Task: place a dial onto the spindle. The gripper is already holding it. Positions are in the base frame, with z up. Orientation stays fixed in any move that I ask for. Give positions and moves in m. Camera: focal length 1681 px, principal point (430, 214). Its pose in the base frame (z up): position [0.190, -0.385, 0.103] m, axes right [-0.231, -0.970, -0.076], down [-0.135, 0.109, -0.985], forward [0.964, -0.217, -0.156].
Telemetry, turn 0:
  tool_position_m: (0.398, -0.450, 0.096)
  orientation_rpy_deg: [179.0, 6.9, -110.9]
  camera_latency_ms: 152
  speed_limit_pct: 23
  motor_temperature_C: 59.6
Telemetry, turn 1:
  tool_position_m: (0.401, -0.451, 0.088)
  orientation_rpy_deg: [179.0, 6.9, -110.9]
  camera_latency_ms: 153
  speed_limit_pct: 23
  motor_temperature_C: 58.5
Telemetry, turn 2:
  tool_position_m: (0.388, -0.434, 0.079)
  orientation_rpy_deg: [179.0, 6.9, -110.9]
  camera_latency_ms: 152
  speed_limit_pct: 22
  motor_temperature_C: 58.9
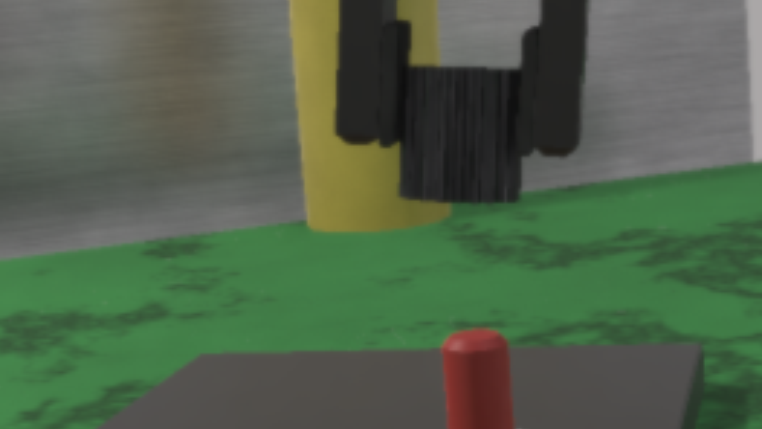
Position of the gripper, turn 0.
(0.398, -0.450, 0.096)
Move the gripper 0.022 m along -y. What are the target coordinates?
(0.388, -0.456, 0.079)
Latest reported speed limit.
22%
